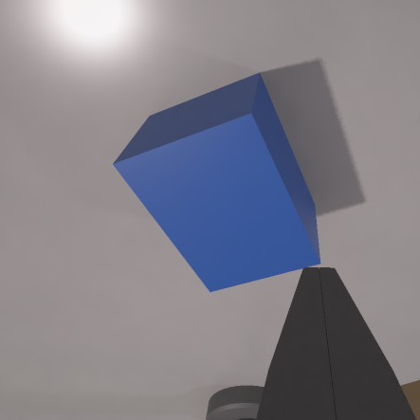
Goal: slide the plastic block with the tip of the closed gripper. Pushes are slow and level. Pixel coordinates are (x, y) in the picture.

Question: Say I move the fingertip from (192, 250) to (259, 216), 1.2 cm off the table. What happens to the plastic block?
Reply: It slides, and turns counterclockwise by about 40° (seen from above).

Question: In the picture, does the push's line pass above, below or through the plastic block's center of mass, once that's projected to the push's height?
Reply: Below it

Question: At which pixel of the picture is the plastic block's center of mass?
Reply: (233, 188)
